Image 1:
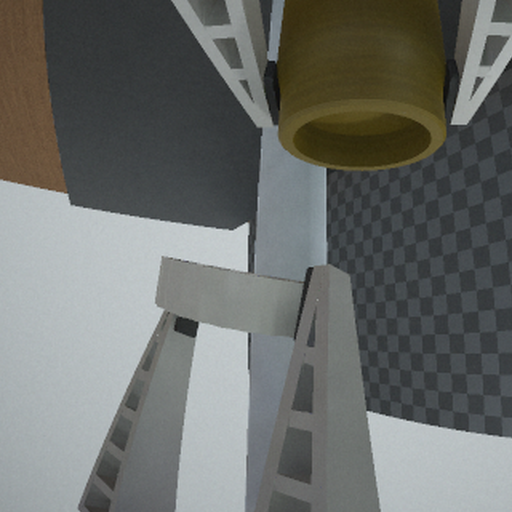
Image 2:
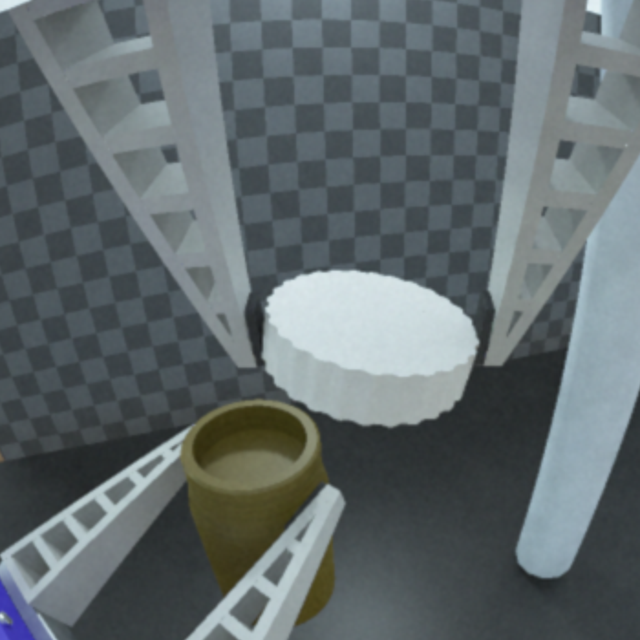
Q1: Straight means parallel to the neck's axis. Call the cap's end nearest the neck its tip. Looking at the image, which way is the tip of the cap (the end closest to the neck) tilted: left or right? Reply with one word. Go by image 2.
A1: left

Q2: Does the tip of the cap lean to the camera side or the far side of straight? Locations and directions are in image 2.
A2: It leans to the far side, by 2°.

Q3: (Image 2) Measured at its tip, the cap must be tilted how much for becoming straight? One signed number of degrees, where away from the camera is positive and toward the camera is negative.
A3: -2°

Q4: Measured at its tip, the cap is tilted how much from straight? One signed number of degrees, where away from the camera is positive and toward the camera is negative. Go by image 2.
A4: +2°

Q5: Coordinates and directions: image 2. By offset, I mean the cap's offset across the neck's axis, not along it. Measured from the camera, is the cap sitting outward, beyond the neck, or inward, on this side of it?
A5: Inward

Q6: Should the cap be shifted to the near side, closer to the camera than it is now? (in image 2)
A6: No

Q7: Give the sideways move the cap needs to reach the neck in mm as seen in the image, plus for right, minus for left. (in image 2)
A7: -30 mm
